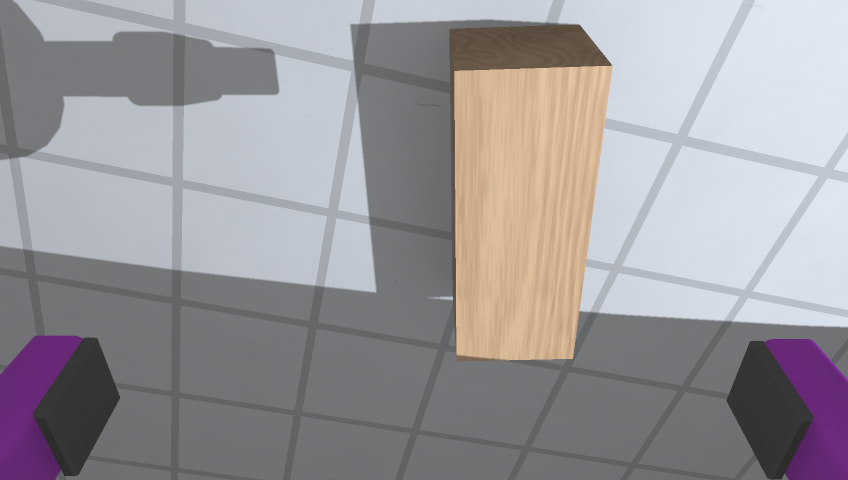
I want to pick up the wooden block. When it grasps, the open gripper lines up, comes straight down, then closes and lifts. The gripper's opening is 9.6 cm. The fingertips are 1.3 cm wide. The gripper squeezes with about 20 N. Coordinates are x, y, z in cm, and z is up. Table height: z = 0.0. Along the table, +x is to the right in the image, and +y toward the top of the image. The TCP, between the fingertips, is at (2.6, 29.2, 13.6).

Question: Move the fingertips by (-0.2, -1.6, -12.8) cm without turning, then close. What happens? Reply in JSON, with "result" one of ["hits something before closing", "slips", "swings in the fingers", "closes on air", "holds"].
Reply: {"result": "hits something before closing"}

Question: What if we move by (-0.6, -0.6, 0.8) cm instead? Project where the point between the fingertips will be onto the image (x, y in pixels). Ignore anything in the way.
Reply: (385, 437)
